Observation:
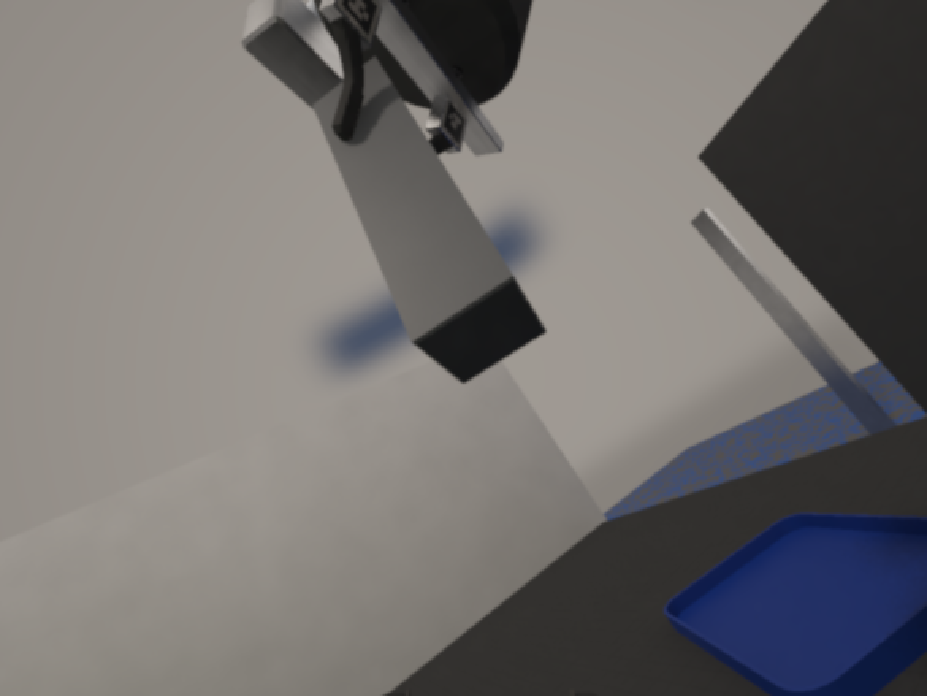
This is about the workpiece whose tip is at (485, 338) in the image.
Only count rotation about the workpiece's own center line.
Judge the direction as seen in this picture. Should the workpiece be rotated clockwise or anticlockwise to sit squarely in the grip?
Anticlockwise
